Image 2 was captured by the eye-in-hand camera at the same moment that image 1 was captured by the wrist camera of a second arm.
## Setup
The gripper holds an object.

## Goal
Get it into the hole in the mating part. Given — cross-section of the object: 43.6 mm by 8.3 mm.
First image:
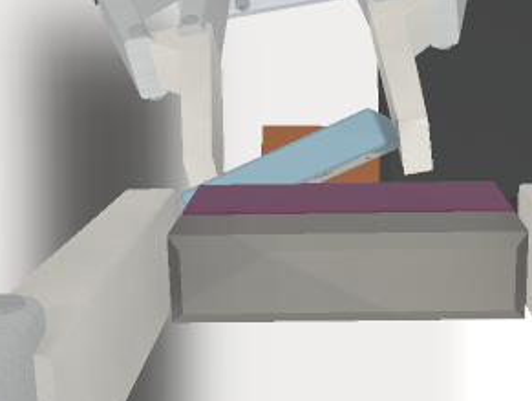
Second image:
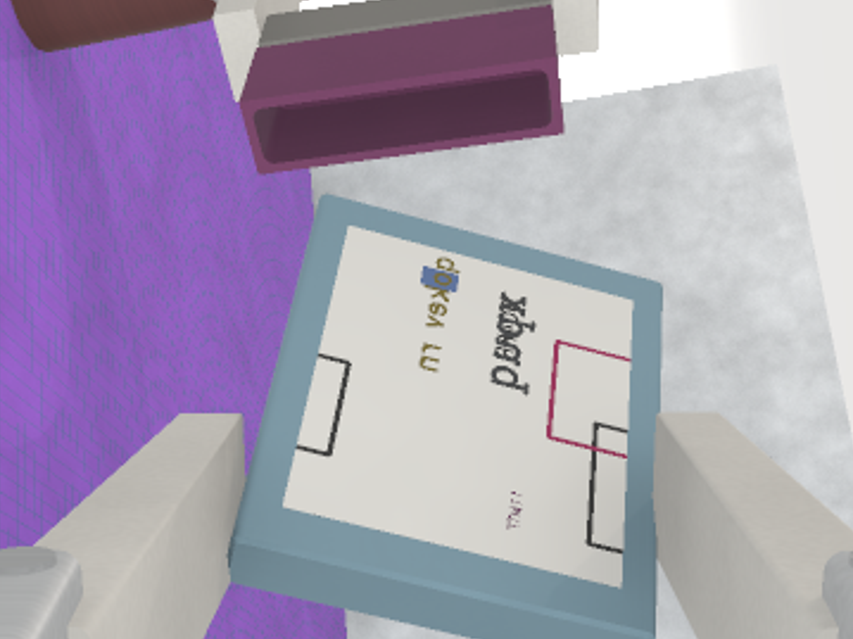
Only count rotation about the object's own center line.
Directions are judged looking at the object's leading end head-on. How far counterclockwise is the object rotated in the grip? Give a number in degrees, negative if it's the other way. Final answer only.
14
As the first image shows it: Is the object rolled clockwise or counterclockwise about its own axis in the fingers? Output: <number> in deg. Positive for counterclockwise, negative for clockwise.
14
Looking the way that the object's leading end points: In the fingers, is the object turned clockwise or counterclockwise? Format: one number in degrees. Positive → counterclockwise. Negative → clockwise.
-14
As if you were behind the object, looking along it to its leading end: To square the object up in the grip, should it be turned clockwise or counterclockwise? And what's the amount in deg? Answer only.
14 degrees counterclockwise
